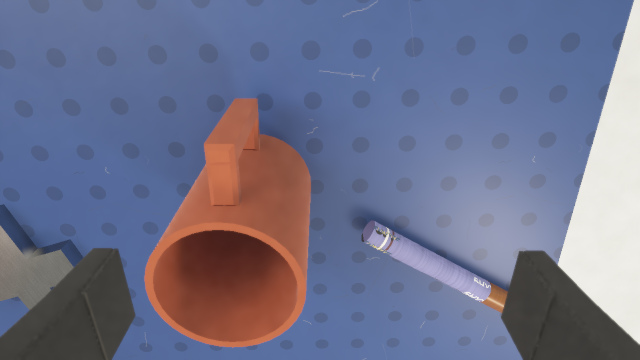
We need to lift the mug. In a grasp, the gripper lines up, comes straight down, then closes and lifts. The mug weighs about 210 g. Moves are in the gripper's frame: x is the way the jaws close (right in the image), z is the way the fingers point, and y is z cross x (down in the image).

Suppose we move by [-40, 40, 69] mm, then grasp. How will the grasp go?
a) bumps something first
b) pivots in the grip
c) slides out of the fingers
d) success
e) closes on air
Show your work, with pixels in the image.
Open fingertips: [121, 250] and [343, 251]
Their height above the table: 82 mm
Way in: clear.
The fingers overlap it by 18 mm from their tips.
Width at the pads: 67 mm
Once gripped, the pads press on it head-on.
Weight: about 210 g
Center of mass: [246, 210], 3 mm horizontally from the middle of where it's gripped
The pads can hold that.
Answer: d
